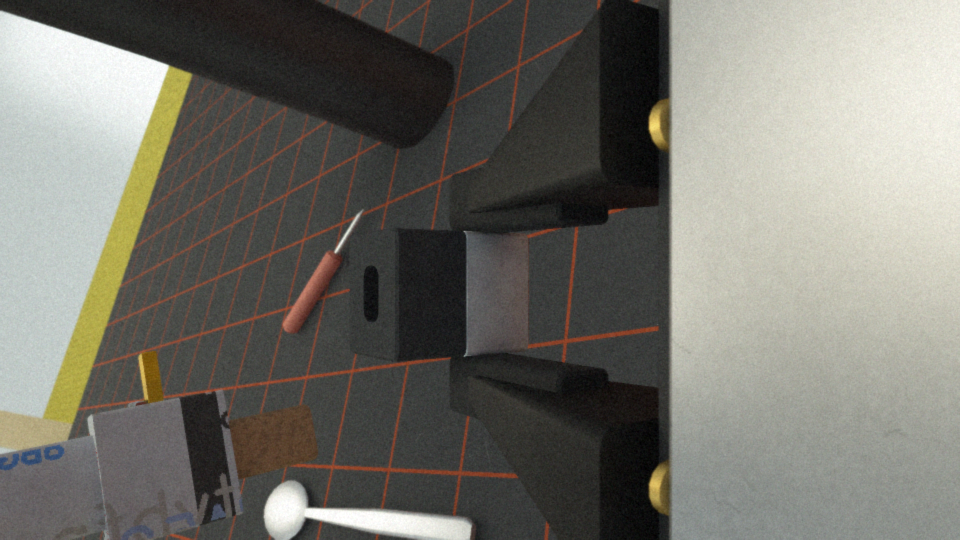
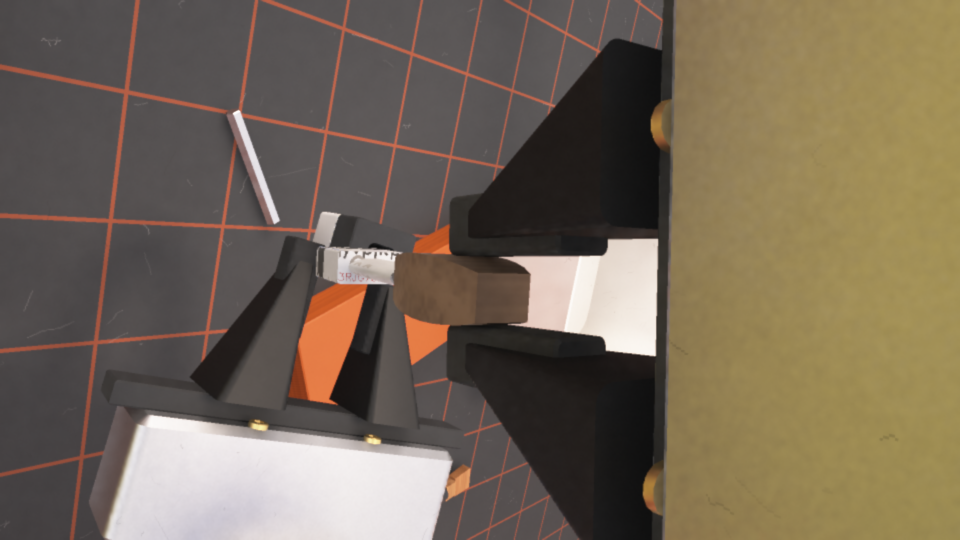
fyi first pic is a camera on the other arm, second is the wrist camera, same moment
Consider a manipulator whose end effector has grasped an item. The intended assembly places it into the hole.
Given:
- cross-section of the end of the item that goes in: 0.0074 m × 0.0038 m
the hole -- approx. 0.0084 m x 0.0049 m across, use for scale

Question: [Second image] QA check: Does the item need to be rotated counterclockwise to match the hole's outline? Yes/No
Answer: No
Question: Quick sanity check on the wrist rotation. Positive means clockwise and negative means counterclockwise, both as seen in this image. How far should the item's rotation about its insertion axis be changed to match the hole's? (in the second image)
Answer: 14.0°
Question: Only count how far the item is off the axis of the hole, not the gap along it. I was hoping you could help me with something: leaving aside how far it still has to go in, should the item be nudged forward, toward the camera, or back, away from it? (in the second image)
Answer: back
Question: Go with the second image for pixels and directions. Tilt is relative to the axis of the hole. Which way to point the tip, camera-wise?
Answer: Toward the camera.
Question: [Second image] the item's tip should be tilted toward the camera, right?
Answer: yes
